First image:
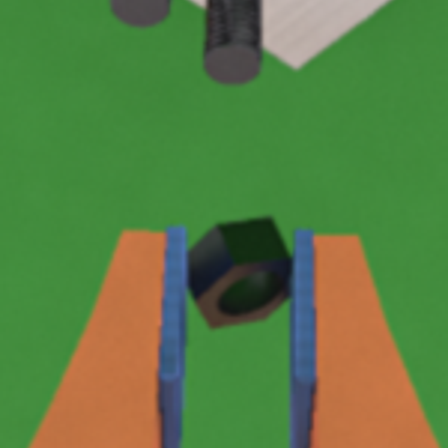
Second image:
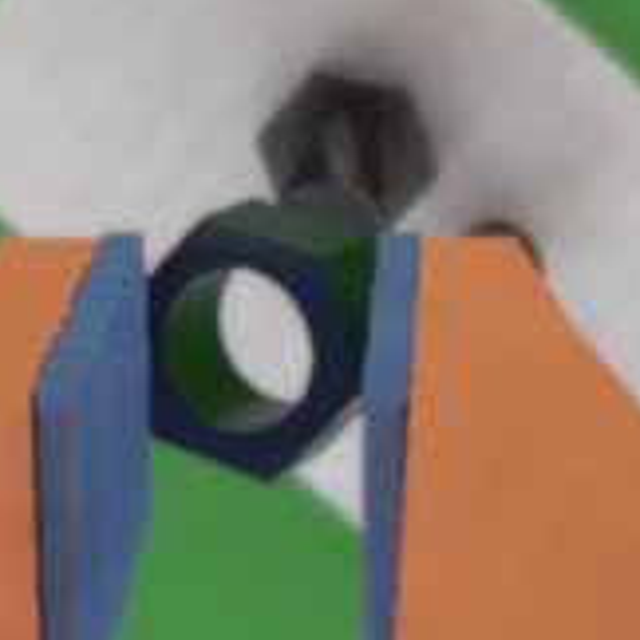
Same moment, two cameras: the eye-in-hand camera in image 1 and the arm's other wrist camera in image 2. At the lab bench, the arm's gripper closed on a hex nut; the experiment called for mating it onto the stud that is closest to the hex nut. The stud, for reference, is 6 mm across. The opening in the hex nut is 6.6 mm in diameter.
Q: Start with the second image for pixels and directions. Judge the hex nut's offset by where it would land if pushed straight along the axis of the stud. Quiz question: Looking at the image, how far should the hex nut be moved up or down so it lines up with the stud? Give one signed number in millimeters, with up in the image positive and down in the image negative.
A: -2.0 mm
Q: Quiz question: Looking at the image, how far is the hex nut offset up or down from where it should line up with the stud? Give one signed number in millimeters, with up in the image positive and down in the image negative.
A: +2.0 mm
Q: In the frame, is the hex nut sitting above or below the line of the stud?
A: Above
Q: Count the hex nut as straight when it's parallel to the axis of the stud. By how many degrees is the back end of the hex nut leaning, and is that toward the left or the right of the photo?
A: 21°, toward the left.
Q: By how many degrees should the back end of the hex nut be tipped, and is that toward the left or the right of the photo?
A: 21°, toward the right.
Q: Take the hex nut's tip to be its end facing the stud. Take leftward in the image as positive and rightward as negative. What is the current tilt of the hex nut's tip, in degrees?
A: -21°
